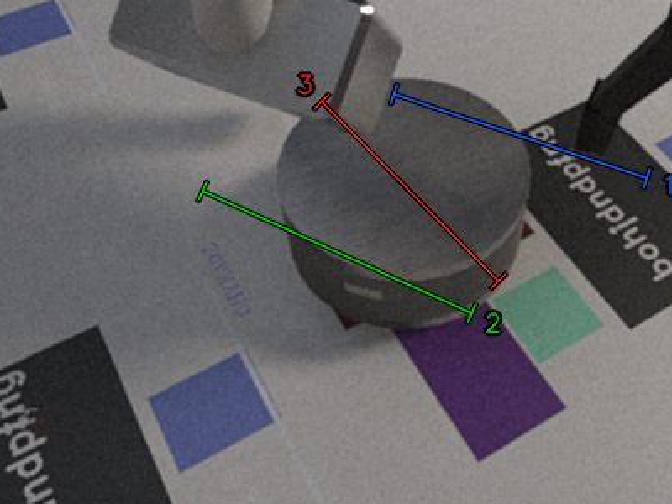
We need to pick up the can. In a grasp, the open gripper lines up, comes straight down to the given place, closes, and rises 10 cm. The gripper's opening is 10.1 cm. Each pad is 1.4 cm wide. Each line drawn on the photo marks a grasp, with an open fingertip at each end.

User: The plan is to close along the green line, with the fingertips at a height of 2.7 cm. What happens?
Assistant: A finger catches its edge, and pushes it aside.
